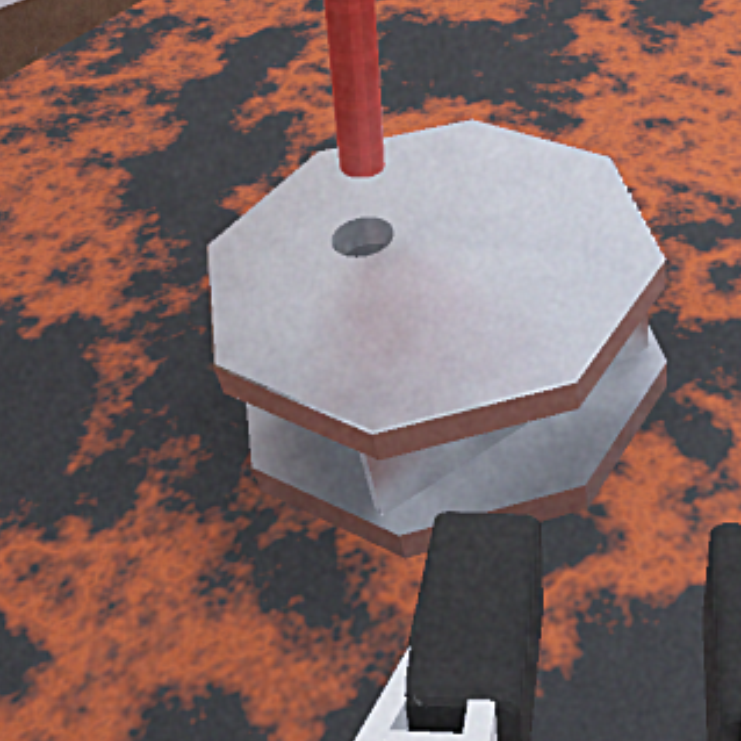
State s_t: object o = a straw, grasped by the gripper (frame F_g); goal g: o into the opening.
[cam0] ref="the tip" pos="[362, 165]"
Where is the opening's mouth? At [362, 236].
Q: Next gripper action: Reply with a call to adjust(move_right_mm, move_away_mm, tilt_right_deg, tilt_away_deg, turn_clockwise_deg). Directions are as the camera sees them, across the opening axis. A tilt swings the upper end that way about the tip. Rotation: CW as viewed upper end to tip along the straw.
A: adjust(-3.2, -5.9, -7, -1, 0)
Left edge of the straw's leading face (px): [339, 167]
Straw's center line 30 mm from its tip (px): [352, 35]
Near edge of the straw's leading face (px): [365, 177]
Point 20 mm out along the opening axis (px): [344, 160]
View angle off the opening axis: 52°
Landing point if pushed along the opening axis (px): [373, 216]
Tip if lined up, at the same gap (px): [350, 184]
